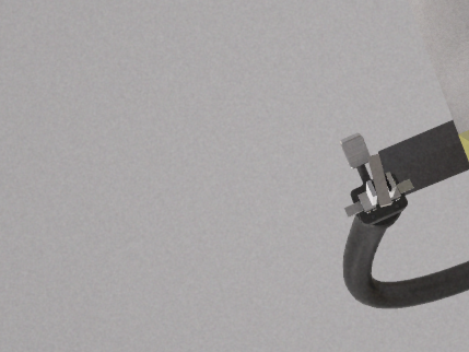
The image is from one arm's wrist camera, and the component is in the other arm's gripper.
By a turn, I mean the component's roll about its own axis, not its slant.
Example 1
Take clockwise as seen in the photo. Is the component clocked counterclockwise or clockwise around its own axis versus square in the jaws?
Clockwise

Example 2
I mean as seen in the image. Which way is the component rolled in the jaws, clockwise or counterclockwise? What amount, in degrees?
Clockwise, 10°

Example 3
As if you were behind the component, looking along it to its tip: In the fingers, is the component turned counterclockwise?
Yes

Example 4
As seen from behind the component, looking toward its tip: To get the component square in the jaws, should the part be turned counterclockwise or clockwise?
Clockwise
